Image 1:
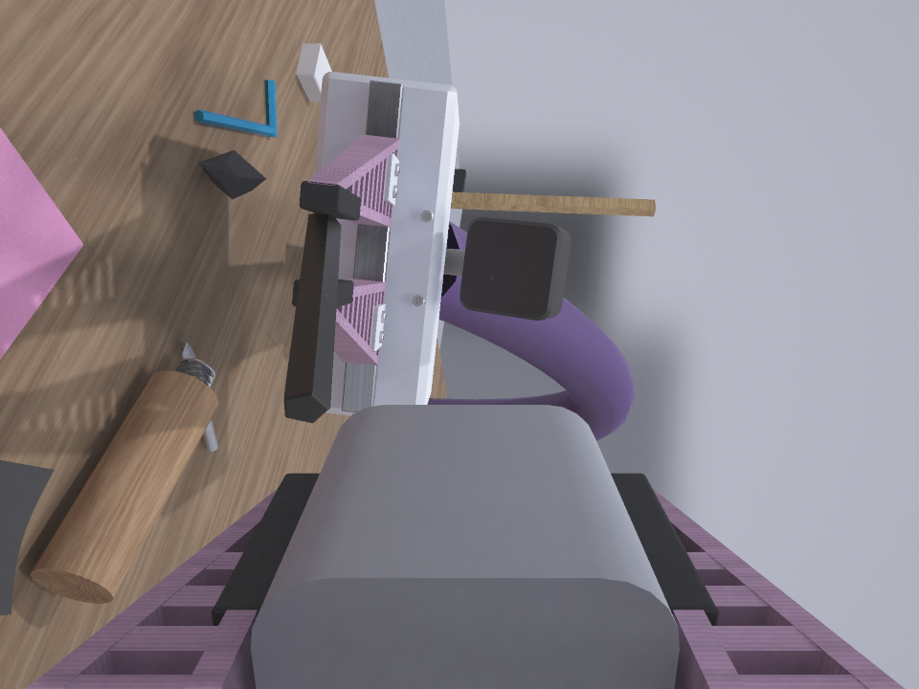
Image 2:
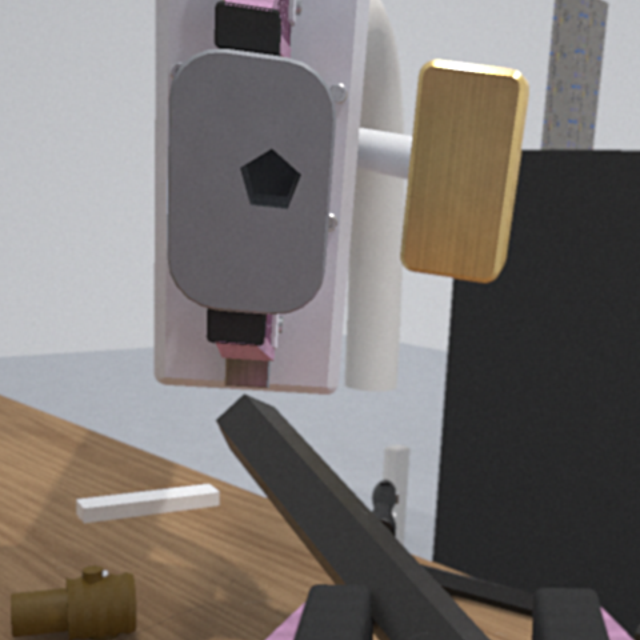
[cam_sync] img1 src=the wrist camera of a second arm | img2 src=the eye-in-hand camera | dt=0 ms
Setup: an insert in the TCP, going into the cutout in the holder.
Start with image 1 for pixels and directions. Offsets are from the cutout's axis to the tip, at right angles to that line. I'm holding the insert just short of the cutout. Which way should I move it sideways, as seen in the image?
Right.
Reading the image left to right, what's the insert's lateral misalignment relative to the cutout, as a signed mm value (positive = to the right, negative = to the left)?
-31.6 mm
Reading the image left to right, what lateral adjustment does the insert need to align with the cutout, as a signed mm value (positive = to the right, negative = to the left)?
+31.6 mm
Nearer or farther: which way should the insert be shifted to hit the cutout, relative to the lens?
Nearer
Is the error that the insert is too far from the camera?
Yes
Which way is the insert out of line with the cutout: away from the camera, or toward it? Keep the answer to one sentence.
It is out of line away from the camera.
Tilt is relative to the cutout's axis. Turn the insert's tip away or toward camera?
toward
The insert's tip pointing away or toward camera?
away
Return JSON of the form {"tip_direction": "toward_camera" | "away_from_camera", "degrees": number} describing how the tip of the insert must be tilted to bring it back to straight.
{"tip_direction": "toward_camera", "degrees": 22}
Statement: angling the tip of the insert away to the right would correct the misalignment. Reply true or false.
false
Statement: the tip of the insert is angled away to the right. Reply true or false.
true
